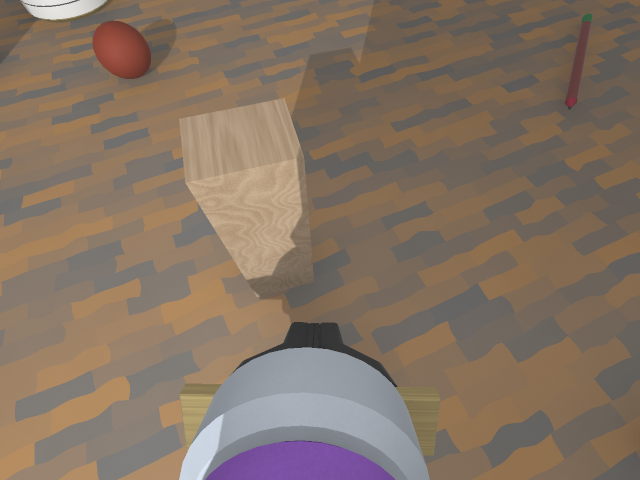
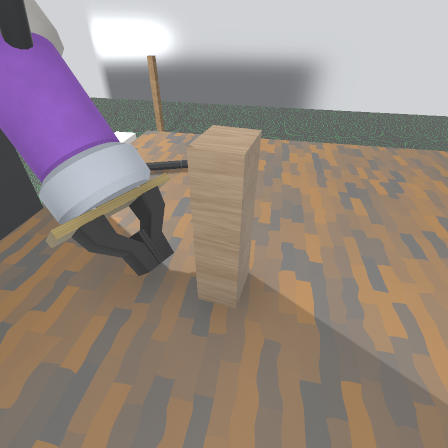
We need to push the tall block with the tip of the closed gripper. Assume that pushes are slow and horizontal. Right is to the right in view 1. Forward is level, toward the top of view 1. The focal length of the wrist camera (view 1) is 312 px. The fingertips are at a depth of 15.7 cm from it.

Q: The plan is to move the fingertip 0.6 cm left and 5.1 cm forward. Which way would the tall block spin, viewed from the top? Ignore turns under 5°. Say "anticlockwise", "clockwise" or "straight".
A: anticlockwise

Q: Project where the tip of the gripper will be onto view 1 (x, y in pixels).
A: (304, 250)

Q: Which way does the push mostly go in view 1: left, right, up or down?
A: up

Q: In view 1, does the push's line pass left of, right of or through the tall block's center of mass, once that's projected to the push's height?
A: Right of it
